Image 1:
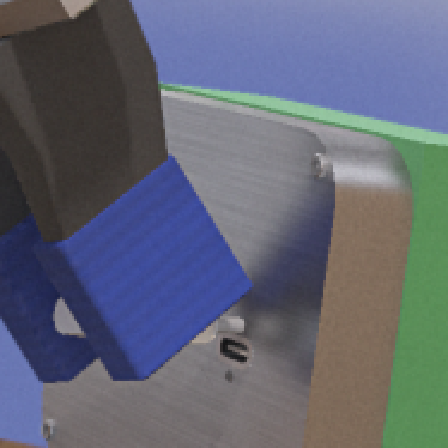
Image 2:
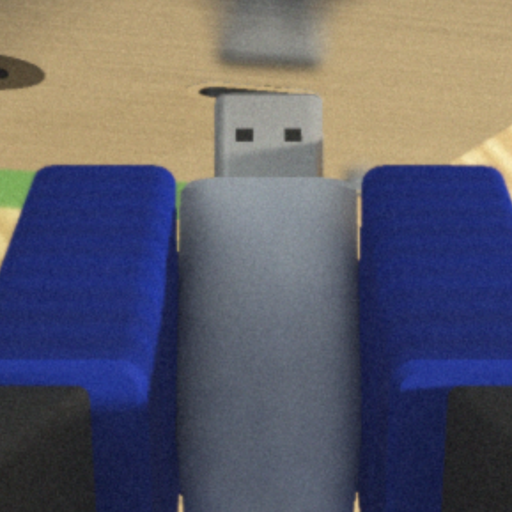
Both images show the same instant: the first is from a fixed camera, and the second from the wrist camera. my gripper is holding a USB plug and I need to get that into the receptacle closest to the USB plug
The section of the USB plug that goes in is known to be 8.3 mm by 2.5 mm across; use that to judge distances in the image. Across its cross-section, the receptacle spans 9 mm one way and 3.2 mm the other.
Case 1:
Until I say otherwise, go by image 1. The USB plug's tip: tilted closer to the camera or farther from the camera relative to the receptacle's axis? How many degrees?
1.2° farther
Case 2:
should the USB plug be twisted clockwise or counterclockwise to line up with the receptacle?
clockwise
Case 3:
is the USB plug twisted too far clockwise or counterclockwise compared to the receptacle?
counterclockwise
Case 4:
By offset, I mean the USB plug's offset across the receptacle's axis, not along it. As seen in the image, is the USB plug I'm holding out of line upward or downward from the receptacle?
upward
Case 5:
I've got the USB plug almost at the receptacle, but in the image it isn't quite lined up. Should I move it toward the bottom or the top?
bottom
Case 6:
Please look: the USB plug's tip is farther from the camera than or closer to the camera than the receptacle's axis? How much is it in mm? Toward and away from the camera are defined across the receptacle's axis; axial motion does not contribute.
1 mm closer
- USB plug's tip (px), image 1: (231, 326)
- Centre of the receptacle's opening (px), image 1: (234, 350)
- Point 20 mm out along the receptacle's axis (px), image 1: (131, 342)
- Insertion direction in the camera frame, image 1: [0.92, 0.14, 0.37]
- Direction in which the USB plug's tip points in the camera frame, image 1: [0.91, 0.13, 0.39]
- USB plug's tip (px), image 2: (268, 96)
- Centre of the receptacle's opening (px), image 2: (254, 94)
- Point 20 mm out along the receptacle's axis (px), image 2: (248, 347)
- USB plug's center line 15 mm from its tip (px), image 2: (268, 292)
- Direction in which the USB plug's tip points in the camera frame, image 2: [0.00, -0.96, 0.29]
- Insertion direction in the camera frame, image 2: [0.02, -0.96, 0.30]
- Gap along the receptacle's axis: 1 mm
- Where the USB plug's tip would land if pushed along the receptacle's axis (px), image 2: (268, 81)
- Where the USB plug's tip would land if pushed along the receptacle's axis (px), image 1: (238, 326)
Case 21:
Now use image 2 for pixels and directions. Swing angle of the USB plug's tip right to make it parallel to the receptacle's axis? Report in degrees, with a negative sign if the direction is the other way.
1.1
